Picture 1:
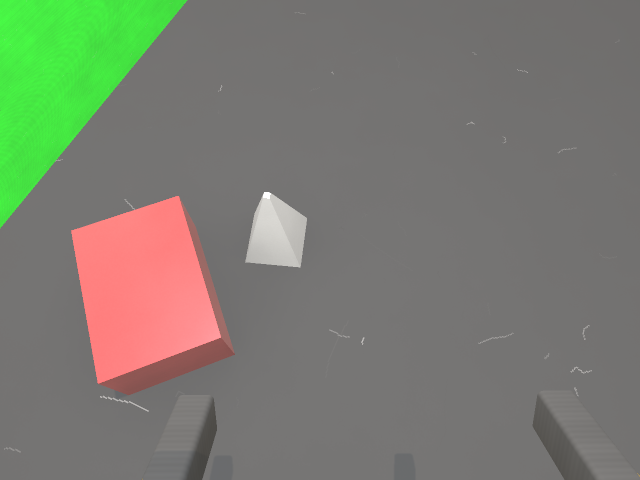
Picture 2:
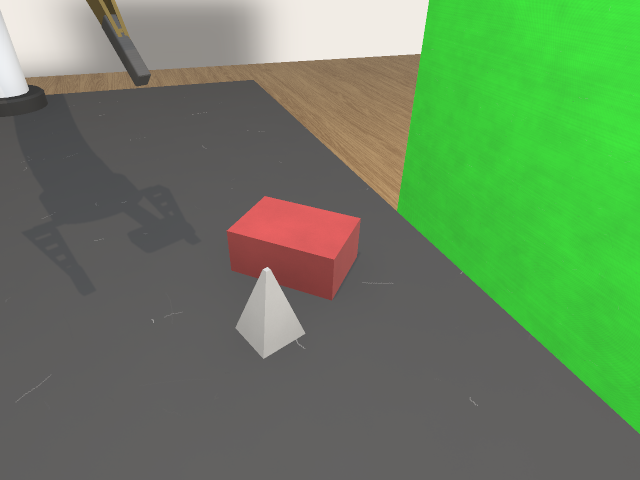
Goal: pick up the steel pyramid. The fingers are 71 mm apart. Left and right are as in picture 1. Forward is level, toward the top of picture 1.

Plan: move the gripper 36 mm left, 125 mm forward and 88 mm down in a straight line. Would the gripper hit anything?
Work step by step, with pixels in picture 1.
Path of the gripper's tip: (374, 410) to (276, 169)
Height above the table: 128 mm to 40 mm
Nothing is in the way.
Answer: No.
